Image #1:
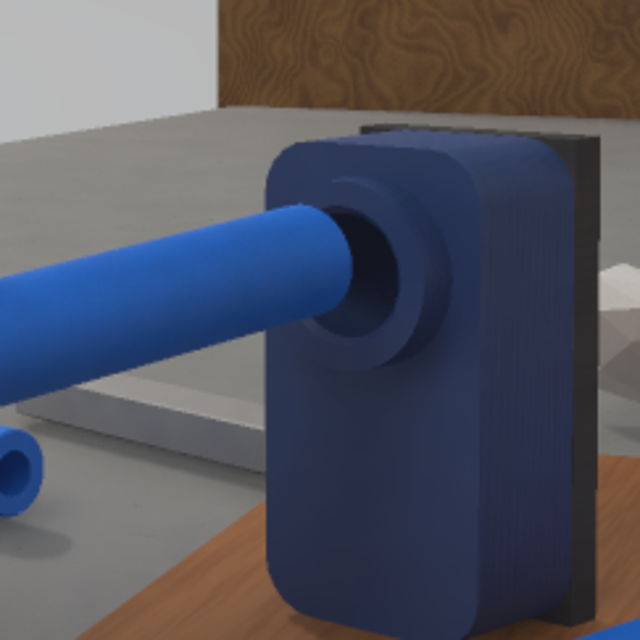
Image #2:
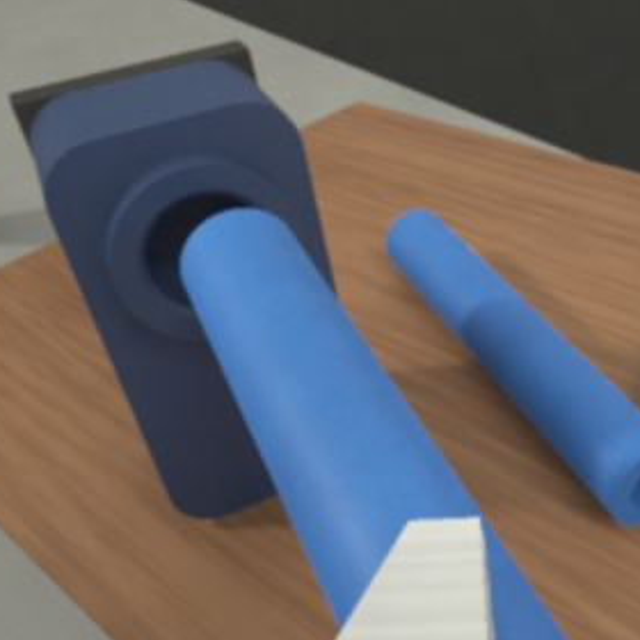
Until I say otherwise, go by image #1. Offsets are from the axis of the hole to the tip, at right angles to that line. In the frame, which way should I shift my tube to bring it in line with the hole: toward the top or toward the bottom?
bottom
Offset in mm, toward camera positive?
3.9 mm
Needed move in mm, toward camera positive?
-3.9 mm
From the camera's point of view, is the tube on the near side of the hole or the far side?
The near side.
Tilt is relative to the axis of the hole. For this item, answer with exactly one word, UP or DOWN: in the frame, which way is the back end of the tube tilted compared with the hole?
DOWN
